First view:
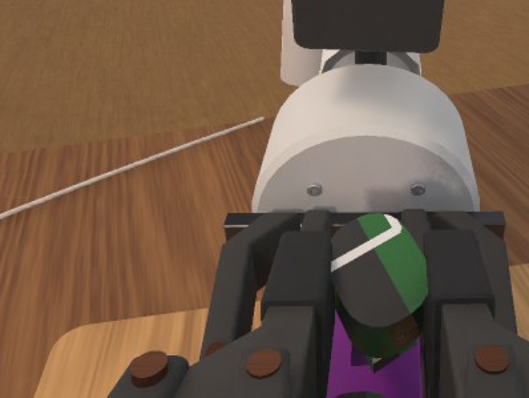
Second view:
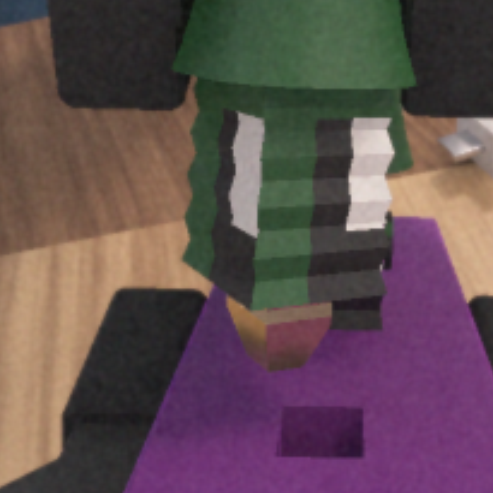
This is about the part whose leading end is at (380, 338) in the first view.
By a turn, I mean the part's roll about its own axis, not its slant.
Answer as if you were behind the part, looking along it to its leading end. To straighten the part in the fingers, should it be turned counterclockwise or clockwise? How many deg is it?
Clockwise, 29°
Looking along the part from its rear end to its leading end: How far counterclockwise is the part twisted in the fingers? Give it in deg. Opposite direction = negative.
+29
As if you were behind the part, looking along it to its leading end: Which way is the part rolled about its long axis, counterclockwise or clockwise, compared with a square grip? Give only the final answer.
Counterclockwise
